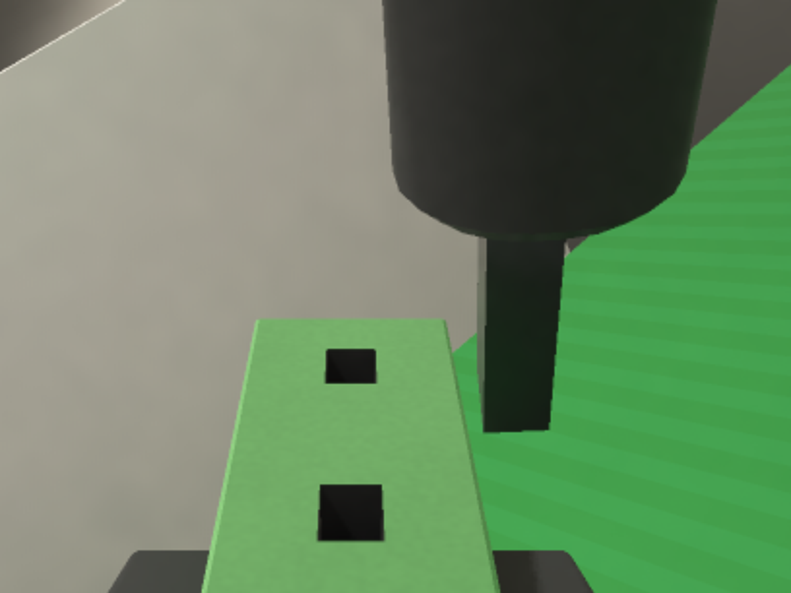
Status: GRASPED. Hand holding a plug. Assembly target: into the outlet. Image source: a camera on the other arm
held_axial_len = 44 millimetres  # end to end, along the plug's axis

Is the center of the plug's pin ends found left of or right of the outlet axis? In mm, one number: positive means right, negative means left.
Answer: +10.4
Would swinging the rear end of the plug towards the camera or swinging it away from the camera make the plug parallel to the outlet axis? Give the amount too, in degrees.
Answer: 15 deg away
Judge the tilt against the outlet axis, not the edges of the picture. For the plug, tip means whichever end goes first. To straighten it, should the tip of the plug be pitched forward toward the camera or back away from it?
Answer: The tip should be pitched forward toward the camera.
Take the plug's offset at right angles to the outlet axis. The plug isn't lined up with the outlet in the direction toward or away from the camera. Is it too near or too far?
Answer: Too far
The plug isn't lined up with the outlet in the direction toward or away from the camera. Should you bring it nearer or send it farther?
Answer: Nearer
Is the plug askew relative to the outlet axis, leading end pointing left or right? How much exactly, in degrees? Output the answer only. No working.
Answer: 4 deg right
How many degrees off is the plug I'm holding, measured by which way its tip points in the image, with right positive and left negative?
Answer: 4°
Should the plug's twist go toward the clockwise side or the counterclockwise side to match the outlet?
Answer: counterclockwise
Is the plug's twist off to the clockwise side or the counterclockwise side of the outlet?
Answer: clockwise
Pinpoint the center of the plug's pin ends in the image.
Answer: (497, 297)
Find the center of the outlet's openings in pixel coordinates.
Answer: (350, 429)
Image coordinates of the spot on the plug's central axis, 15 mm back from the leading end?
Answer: (503, 95)
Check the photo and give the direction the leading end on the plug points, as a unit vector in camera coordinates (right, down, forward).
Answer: [0.09, 0.68, 0.72]
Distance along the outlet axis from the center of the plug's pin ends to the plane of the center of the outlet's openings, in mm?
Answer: 10.9 mm
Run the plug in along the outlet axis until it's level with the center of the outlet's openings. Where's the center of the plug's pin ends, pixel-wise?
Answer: (486, 429)
